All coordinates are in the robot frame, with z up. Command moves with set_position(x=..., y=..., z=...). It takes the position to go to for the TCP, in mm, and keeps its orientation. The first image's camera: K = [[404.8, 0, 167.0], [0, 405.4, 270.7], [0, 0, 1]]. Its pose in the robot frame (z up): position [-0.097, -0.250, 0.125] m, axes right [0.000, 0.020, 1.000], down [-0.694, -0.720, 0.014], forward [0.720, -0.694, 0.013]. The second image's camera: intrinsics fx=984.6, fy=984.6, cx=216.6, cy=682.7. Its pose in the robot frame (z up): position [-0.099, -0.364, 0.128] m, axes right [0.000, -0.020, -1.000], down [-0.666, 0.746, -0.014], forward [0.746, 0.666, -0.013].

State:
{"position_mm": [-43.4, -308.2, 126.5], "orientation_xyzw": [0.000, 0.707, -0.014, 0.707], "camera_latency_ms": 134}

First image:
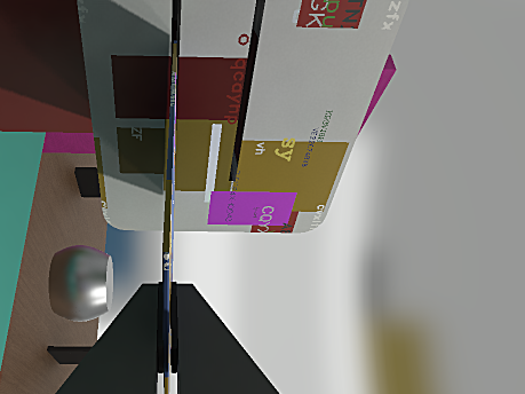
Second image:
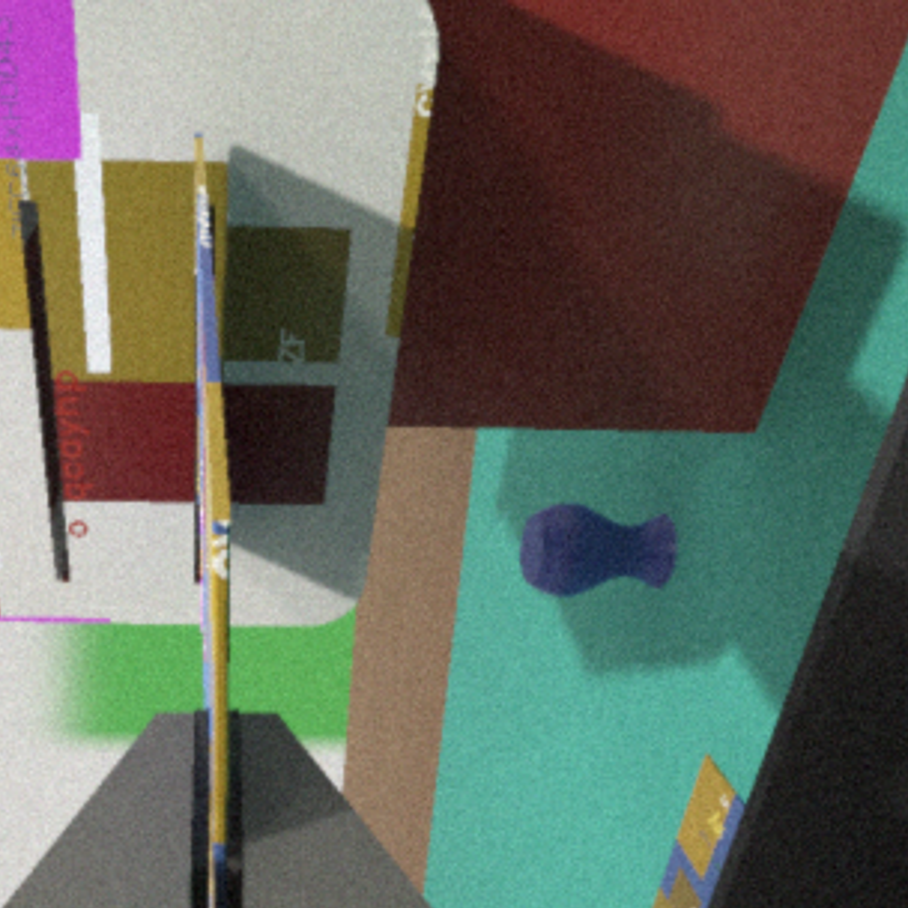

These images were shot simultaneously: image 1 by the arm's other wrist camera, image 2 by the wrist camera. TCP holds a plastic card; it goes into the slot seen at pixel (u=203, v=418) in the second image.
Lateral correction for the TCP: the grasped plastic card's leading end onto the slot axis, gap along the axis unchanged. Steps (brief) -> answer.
Now at [-43.4, -308.2, 126.5]
Move by [-0.4, 9.0, -0.4]
x: -43.4 - 0.4 = -43.8
y: -308.2 + 9.0 = -299.2
z: 126.5 - 0.4 = 126.1
Answer: set_position(x=-43.8, y=-299.2, z=126.1)
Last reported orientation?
[0.000, 0.707, -0.014, 0.707]
